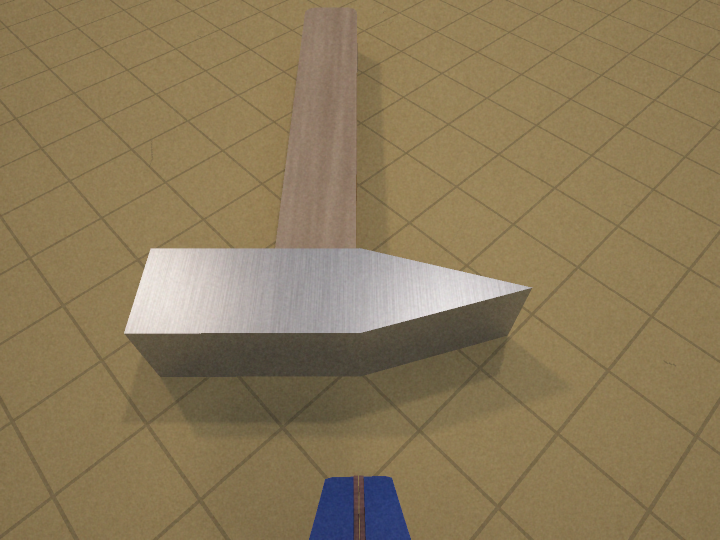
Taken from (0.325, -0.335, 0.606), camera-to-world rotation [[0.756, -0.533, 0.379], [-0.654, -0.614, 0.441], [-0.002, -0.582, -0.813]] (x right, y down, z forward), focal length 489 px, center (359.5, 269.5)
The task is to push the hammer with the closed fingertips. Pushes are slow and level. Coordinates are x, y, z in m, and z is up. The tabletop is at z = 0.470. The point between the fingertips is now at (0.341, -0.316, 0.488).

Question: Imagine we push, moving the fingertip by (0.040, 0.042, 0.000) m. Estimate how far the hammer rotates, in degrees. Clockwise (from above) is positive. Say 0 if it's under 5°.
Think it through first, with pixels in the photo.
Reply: The push goes from (358, 483) to (368, 273).
In the photo, it goes mostly up.
The center of mass is at (304, 292). Projected to the push's height, it's at (302, 283).
The push's line passes right of the center of mass.
Pushing up, right of the center of mass, turns it counterclockwise.
Answer: -25
